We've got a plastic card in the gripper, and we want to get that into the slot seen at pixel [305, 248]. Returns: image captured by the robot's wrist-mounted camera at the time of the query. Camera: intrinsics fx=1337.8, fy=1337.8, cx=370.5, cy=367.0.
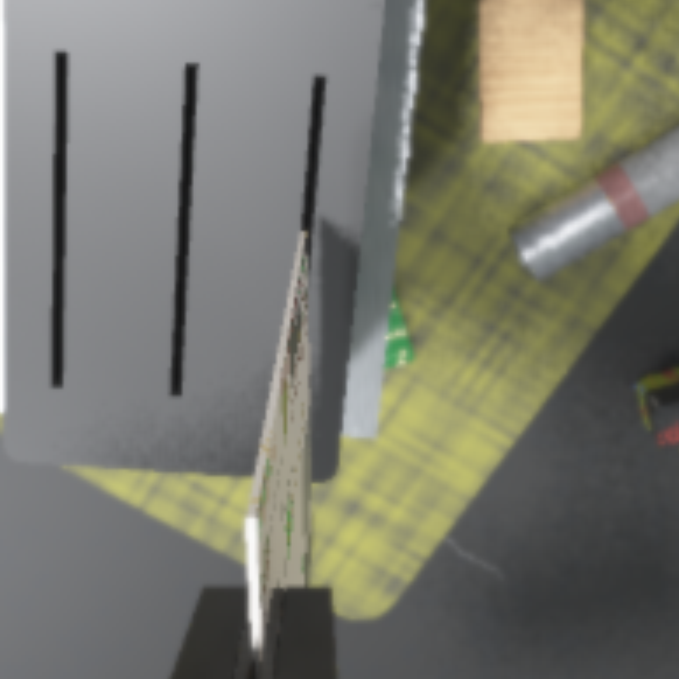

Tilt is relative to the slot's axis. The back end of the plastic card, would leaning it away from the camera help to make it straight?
No
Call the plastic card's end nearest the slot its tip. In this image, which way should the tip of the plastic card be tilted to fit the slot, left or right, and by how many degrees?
Left, 3 degrees
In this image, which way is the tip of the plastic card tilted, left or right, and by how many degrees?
Right, 3 degrees
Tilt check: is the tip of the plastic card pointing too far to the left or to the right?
right
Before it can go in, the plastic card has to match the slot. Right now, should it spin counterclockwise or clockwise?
clockwise
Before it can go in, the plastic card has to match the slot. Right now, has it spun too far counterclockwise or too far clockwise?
counterclockwise
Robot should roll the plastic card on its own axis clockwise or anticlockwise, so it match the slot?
clockwise
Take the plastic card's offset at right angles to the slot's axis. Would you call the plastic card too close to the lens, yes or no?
No
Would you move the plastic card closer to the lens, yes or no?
Yes
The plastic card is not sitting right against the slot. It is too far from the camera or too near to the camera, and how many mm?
Too far from the camera, by 21 mm.
